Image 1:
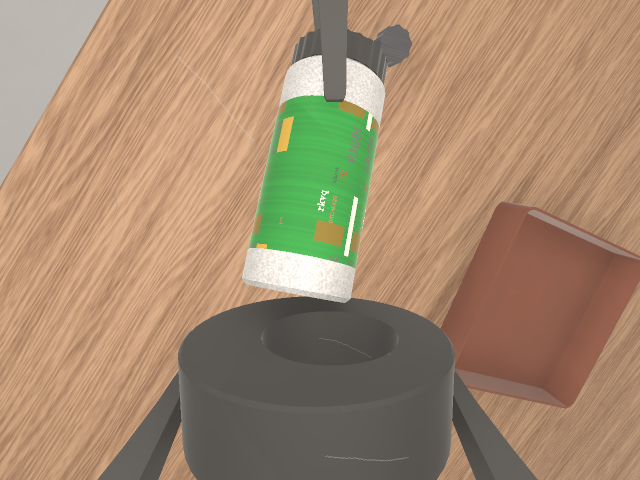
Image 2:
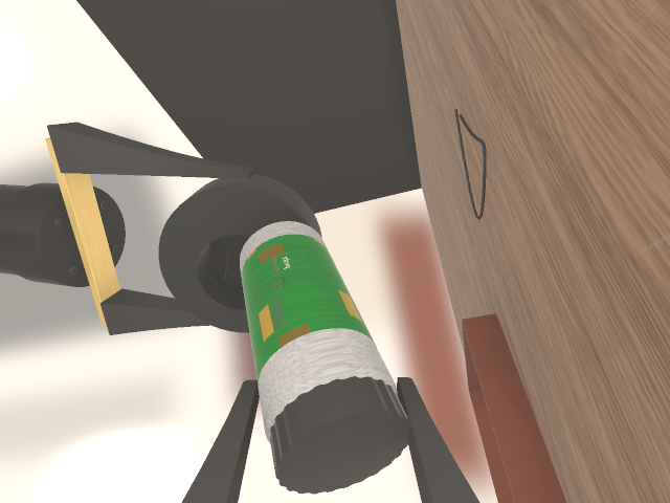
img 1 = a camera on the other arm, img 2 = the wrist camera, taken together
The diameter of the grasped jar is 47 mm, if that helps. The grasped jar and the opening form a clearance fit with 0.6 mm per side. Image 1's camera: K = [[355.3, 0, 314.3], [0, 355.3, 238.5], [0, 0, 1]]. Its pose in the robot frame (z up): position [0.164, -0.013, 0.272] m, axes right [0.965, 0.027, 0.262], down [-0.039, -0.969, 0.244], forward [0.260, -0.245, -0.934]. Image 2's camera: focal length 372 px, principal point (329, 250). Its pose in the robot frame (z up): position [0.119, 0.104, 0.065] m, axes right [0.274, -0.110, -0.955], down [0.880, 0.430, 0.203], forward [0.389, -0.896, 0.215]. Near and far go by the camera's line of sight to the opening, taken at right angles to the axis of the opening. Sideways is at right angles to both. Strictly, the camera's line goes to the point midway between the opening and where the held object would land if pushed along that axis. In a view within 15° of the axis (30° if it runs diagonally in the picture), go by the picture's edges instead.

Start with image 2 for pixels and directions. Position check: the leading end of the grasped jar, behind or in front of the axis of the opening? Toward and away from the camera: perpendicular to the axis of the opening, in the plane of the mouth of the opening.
in front

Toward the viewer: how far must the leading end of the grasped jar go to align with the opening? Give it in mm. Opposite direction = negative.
-23

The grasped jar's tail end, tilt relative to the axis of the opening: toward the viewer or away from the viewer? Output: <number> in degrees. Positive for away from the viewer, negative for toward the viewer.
+4.6

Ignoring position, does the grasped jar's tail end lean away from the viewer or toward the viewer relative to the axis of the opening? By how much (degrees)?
away, 4.6 degrees

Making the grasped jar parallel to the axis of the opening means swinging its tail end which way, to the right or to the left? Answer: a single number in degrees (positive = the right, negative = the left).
-18.4

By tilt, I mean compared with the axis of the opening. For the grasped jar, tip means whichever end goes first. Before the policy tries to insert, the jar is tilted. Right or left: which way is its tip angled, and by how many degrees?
Left, 18.4 degrees
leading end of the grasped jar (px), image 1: (295, 293)
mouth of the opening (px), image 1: (329, 333)
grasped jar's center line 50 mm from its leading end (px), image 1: (316, 182)
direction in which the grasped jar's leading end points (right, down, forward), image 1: [-0.18, 0.97, -0.15]
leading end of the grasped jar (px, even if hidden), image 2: (283, 257)
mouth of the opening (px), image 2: (239, 274)
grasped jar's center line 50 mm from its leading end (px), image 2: (303, 321)
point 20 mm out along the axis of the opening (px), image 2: (231, 291)
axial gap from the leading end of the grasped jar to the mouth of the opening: 7 mm
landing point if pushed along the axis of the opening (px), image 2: (284, 251)
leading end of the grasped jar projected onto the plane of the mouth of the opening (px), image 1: (295, 309)

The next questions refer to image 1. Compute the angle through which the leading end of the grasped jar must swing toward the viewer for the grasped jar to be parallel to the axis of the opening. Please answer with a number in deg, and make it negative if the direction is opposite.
-15.4

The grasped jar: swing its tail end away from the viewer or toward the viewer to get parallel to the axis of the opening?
toward
